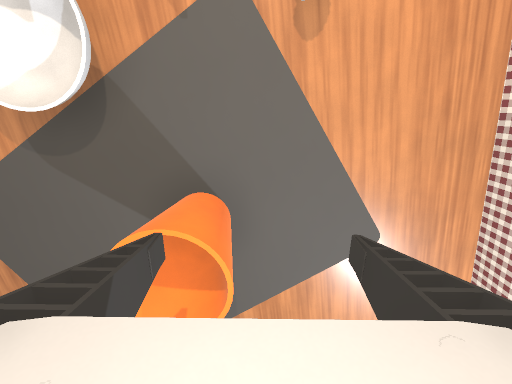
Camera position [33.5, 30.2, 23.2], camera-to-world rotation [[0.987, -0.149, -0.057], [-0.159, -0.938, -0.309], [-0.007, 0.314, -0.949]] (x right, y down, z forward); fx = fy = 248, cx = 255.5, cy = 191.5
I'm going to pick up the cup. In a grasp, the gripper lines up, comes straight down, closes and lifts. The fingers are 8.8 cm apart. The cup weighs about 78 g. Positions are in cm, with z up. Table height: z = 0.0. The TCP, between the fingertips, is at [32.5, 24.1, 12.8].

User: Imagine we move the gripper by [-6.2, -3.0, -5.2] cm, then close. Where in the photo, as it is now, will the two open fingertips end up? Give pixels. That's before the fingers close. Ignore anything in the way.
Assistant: [119, 255] and [240, 256]

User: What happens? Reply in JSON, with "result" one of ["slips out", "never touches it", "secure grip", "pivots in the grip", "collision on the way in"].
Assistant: {"result": "secure grip"}

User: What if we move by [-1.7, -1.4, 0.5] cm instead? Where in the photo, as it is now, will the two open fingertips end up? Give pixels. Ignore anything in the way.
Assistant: [134, 282] and [318, 284]

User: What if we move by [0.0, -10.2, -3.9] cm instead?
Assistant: [219, 336] and [337, 338]
